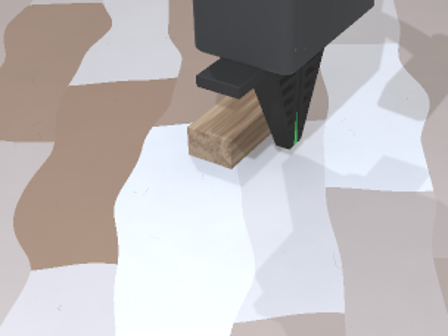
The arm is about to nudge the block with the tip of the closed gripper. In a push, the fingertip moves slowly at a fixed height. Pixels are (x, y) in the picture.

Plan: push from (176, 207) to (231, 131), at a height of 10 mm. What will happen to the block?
It slides along with almost no turn.
